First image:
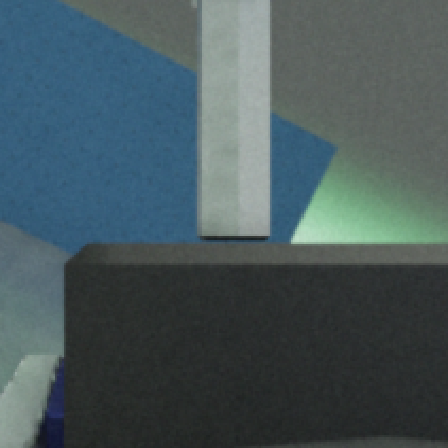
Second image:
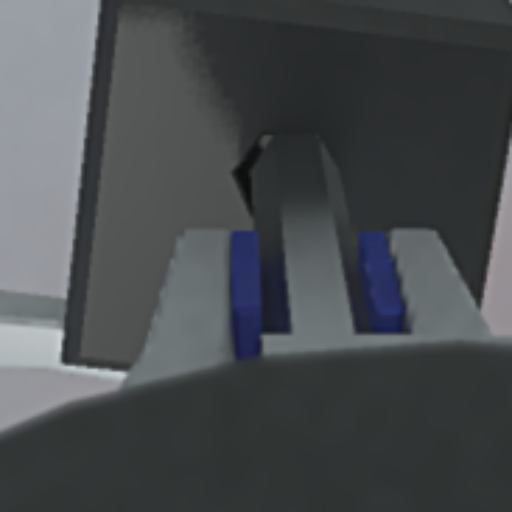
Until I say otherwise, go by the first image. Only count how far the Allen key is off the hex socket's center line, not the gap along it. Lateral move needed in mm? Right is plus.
1.3 mm
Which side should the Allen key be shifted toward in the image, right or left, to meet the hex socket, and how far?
Right, 1.3 mm
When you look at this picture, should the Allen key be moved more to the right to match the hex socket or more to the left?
right
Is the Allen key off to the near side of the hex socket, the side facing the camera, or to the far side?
far
